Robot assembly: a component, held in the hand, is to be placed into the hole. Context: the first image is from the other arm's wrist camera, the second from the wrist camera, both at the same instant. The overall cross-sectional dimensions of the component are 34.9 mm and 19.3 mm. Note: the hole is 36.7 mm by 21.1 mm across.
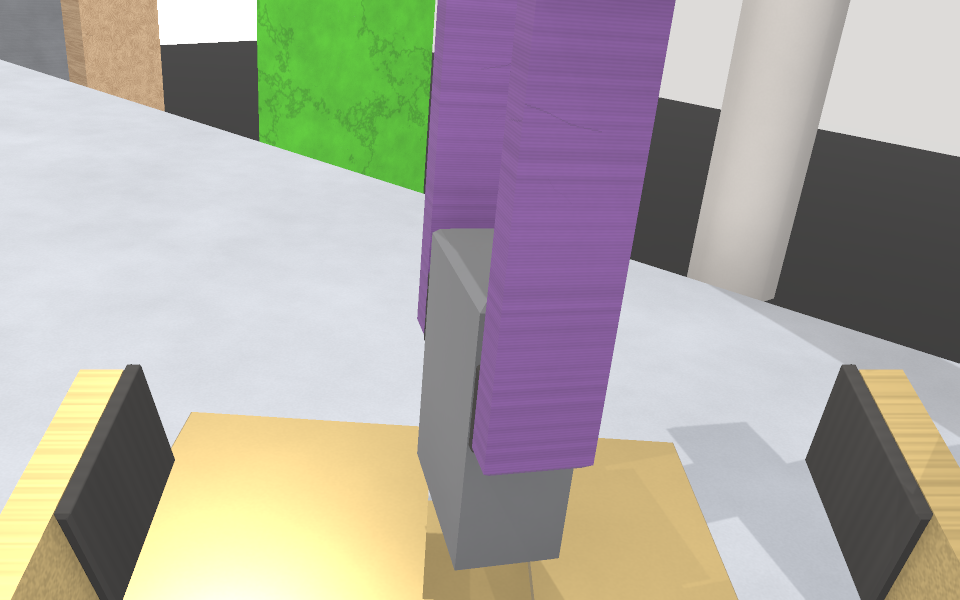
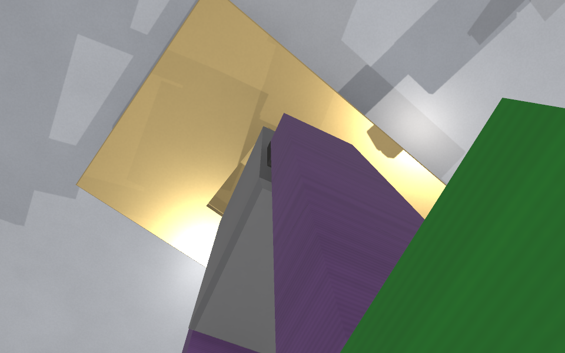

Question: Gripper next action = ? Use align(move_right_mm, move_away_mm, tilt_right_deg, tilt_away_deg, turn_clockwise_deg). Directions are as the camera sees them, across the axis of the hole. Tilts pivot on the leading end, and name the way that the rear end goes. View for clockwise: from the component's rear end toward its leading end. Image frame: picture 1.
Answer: align(-0.3, 4.7, 0, 0, 14)
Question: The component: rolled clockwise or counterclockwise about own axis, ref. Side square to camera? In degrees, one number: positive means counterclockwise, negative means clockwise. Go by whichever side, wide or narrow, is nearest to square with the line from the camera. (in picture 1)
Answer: 19
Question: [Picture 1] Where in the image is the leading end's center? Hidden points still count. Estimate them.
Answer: (481, 506)
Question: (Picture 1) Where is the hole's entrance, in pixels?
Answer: (477, 535)
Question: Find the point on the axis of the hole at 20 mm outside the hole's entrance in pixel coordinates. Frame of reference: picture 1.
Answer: (486, 455)
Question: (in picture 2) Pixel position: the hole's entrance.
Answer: (260, 185)
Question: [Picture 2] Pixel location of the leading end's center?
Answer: (268, 186)
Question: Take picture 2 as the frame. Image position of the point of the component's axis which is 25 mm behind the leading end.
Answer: (268, 218)
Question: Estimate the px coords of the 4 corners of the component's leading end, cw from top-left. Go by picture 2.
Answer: (265, 130), (314, 152), (271, 236), (225, 218)
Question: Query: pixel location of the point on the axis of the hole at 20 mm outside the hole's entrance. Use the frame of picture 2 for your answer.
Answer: (258, 207)
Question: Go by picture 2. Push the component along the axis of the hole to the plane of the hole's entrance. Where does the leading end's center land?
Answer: (268, 175)
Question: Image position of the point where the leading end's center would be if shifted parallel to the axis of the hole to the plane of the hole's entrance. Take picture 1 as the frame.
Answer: (476, 551)
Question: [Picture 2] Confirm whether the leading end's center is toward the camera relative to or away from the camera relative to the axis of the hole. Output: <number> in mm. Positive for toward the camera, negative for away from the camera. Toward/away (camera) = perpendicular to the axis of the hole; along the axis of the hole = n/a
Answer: 4
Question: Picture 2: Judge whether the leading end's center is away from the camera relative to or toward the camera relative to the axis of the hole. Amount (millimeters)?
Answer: 4 mm toward
